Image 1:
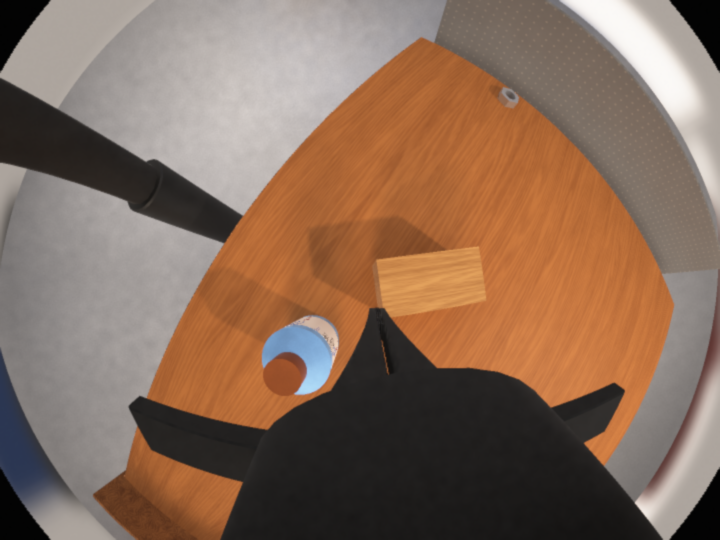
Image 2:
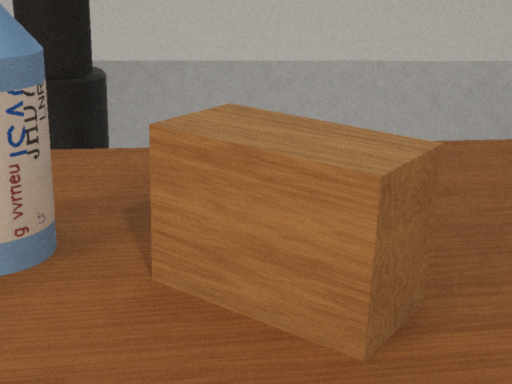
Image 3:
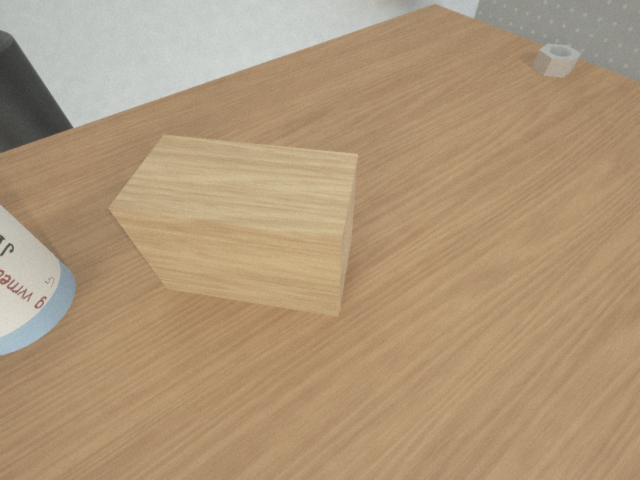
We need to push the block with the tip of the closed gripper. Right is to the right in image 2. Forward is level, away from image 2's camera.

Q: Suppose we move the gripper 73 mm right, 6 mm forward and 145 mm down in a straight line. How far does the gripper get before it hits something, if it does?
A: About 100 mm
